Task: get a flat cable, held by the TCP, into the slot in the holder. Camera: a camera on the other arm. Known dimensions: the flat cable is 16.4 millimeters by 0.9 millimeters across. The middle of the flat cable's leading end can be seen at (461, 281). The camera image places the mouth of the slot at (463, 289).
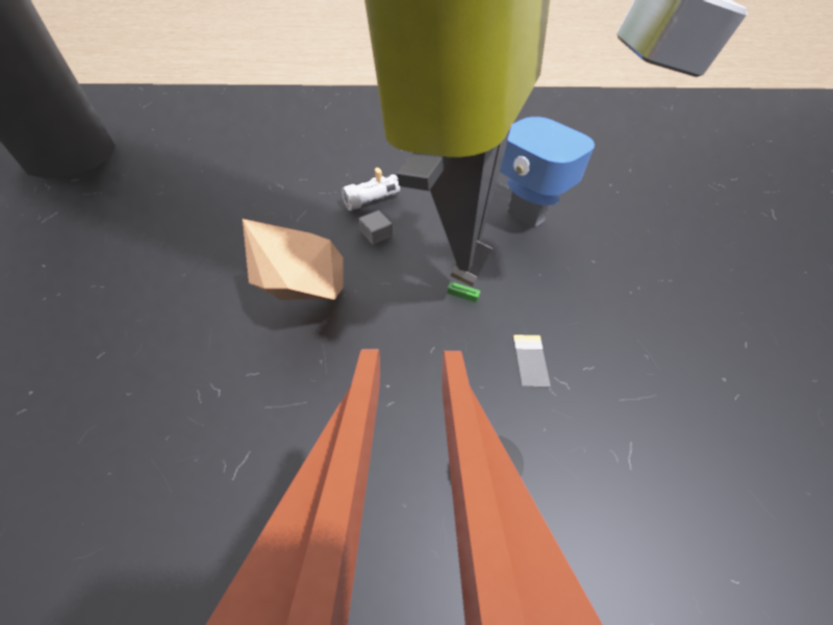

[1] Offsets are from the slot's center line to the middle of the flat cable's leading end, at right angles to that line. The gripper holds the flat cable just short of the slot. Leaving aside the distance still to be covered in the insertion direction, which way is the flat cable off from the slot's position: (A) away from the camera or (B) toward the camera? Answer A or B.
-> B
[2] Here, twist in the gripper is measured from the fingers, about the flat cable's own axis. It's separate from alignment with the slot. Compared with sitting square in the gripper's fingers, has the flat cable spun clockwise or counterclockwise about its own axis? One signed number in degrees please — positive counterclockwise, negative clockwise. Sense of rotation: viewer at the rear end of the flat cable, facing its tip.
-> 0
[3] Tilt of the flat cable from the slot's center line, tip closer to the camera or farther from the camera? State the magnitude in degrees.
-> 1° farther
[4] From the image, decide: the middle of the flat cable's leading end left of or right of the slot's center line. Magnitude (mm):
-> 3 mm left
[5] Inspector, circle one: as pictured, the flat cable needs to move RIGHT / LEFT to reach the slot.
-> Right
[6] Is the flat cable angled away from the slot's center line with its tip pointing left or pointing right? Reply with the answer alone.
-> left
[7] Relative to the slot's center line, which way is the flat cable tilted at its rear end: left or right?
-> right
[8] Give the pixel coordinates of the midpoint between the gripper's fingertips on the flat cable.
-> (468, 263)
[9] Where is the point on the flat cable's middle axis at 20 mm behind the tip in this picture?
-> (471, 260)
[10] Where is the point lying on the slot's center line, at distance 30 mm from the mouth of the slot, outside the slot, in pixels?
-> (469, 256)
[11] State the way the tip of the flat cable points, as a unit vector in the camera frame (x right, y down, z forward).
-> [-0.22, 0.57, 0.79]
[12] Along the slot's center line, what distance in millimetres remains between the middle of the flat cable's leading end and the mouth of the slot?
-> 10 mm
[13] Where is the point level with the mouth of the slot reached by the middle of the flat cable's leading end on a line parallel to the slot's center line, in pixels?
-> (459, 290)
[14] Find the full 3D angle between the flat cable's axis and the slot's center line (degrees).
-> 12
